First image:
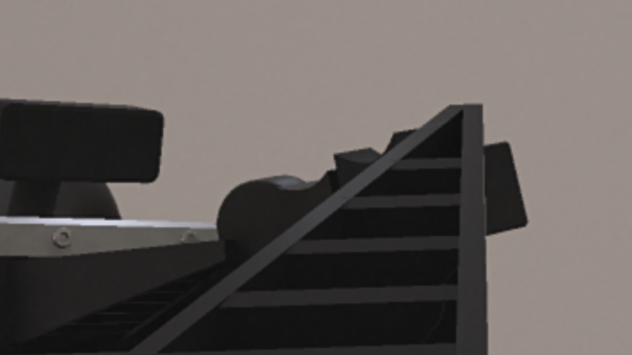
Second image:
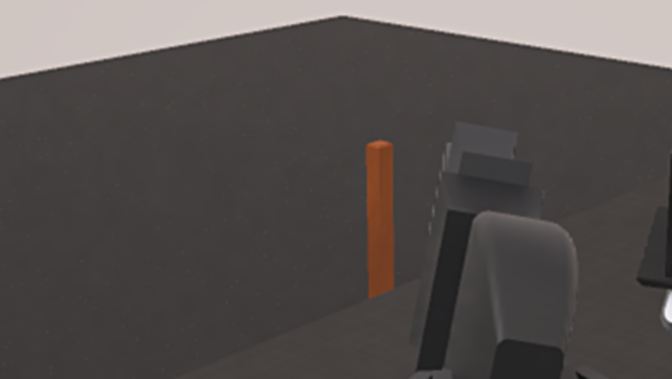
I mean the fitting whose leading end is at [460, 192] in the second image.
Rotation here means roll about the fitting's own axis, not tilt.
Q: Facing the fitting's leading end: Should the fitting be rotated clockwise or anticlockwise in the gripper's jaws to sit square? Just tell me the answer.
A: clockwise
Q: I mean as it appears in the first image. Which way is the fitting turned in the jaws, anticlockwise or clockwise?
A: anticlockwise
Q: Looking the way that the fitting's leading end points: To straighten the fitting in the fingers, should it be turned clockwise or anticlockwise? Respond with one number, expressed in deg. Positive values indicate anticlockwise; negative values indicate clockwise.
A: +12
